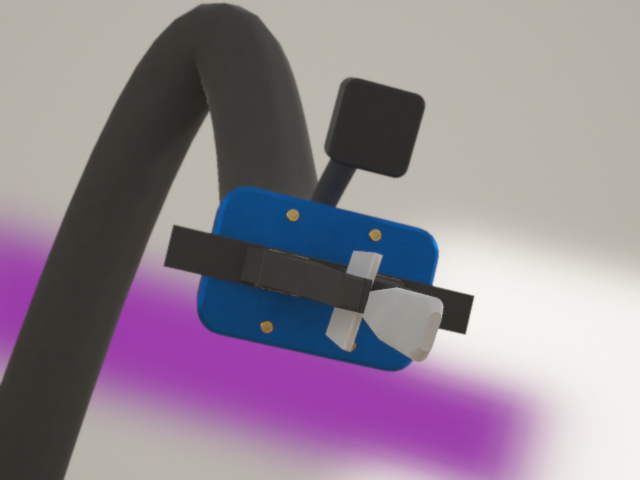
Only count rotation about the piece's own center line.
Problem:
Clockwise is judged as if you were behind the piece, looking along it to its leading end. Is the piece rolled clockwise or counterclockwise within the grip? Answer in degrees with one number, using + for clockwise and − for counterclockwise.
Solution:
-5

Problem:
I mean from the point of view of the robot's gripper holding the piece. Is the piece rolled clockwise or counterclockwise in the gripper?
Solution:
counterclockwise
